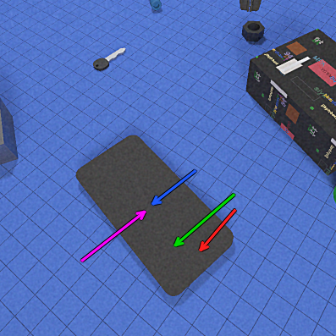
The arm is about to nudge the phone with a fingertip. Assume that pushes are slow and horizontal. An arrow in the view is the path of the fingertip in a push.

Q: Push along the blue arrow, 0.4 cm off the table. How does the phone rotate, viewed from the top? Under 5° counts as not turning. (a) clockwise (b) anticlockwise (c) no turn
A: c
